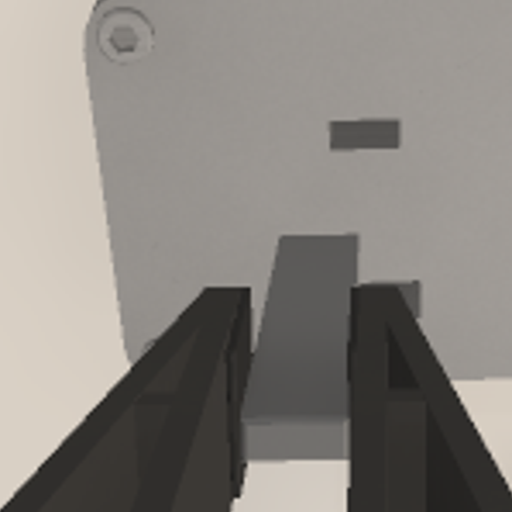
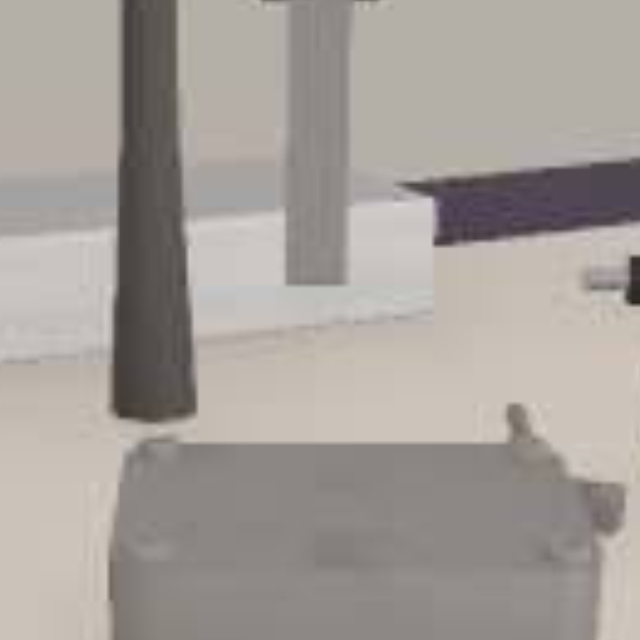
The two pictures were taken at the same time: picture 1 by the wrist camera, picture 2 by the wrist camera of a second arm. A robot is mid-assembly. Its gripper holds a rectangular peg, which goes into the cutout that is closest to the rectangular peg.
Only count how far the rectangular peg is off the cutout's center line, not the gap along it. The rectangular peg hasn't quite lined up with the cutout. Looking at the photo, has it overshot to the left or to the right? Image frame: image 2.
It has overshot to the left.

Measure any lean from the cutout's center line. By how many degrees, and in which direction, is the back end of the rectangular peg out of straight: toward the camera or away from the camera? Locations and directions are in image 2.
11°, away from the camera

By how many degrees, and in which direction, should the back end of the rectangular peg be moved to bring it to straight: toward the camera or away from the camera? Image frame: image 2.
11°, toward the camera
